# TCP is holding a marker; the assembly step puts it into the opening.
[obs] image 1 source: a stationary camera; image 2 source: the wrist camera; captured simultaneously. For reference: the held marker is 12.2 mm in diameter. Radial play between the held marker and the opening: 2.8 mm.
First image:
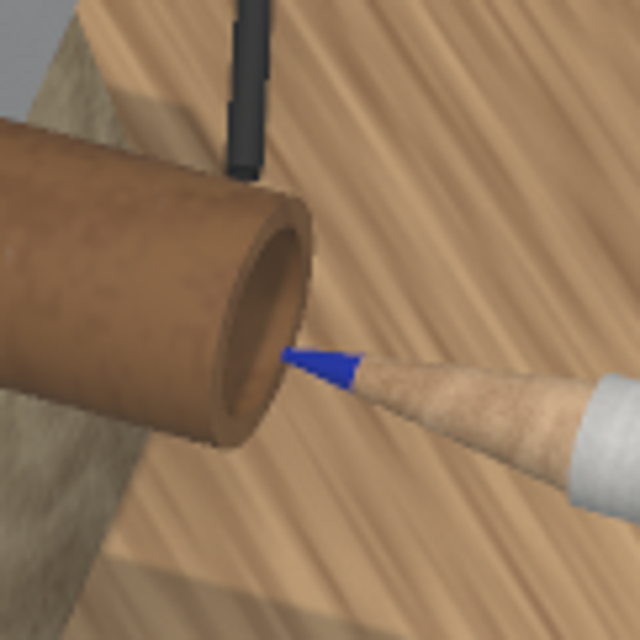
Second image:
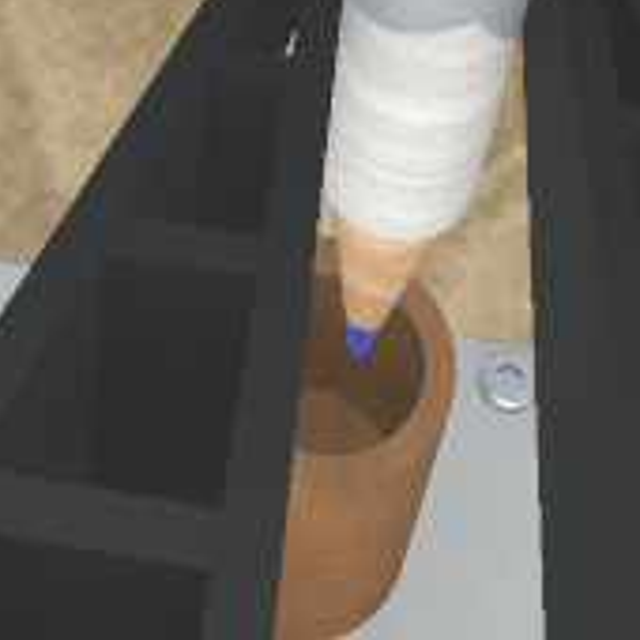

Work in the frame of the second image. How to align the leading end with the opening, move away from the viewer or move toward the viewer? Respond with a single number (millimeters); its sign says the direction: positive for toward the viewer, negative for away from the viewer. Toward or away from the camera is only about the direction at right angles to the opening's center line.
-0.5

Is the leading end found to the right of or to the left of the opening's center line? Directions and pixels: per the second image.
Right

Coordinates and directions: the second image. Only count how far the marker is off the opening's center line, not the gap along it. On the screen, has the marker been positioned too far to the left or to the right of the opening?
It has been positioned too far to the right.
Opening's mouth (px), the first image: (262, 323)
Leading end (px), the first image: (283, 353)
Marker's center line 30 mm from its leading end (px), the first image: (600, 442)
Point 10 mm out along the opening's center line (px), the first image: (367, 352)
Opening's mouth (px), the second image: (326, 354)
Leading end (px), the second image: (357, 350)
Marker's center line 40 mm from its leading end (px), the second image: (414, 81)
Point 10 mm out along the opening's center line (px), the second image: (335, 299)
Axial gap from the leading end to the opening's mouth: 3.1 mm
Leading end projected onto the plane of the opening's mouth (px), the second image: (353, 367)
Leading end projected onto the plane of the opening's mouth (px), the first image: (250, 344)
